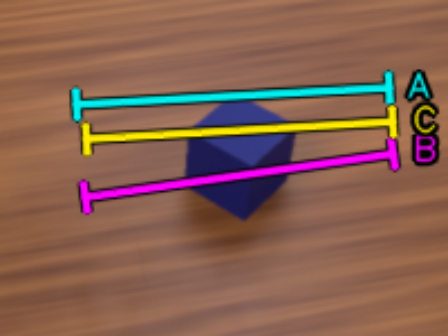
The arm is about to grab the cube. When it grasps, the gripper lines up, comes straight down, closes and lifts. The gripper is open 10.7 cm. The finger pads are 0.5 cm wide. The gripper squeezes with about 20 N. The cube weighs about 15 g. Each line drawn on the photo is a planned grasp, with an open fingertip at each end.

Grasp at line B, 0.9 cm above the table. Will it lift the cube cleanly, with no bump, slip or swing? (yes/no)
yes
